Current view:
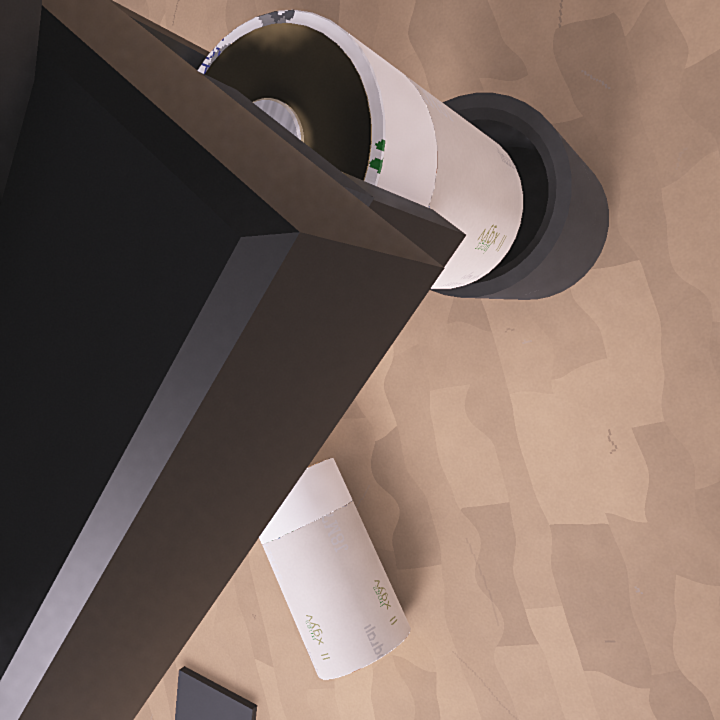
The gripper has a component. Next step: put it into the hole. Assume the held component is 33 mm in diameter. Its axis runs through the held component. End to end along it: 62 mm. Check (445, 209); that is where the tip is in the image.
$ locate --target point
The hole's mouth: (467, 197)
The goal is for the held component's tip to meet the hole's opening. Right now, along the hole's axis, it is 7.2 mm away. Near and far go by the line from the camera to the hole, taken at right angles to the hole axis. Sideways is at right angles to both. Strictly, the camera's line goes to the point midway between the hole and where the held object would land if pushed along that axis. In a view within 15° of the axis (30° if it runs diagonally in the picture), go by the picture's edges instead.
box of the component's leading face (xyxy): [375, 129, 523, 288]
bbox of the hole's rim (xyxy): [398, 117, 546, 274]
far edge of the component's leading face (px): (381, 183)
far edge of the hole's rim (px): (404, 171)
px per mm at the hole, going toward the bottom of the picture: 4.8
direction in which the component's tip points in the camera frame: [0.48, -0.08, 0.87]
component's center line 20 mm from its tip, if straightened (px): (405, 195)
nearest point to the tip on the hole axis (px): (456, 191)

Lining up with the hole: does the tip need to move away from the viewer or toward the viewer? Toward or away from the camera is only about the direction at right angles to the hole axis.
toward

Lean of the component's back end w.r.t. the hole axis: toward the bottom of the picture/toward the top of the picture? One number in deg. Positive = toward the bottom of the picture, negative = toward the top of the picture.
0
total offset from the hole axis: 4 mm
